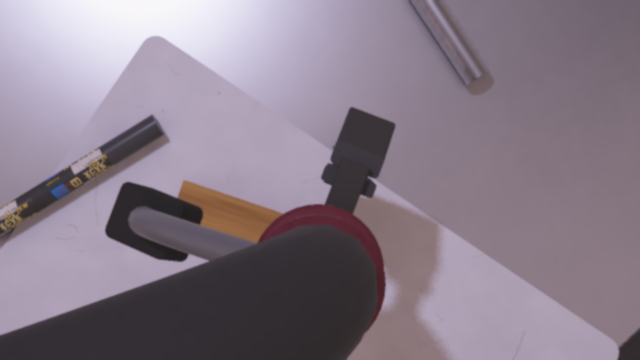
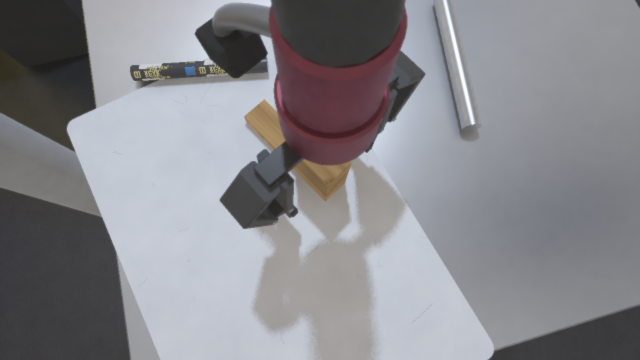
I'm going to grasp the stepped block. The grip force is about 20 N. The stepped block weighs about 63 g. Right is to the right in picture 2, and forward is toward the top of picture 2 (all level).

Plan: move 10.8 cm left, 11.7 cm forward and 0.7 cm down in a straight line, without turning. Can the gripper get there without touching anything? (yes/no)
yes
